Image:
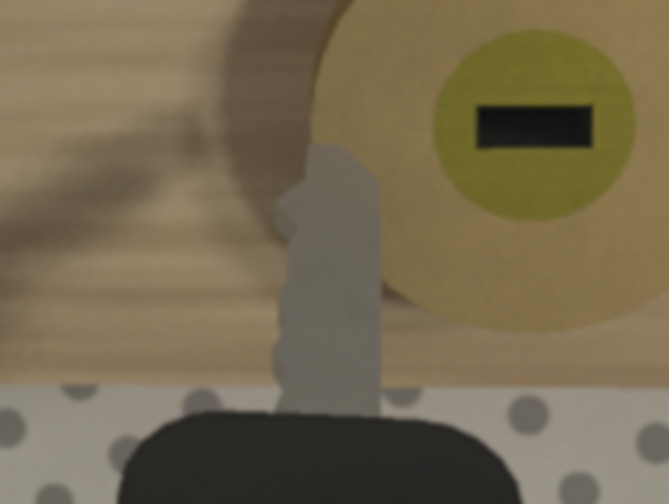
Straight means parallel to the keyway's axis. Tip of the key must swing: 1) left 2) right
1

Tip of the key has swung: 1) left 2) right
2

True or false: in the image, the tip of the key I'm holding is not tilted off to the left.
True

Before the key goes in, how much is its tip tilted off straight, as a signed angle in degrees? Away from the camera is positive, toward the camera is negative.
-30.7°

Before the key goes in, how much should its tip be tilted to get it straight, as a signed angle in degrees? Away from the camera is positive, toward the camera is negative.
+30.7°

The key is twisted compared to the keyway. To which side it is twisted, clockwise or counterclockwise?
Clockwise

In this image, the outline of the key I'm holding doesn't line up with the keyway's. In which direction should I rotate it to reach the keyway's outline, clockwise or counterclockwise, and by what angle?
Counterclockwise, 2.9°.

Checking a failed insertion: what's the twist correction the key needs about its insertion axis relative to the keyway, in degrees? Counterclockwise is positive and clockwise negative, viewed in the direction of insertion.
2.9°

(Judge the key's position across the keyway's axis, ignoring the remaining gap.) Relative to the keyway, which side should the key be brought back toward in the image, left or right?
Right

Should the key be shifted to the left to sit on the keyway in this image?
No

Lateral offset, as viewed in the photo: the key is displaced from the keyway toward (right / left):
Left
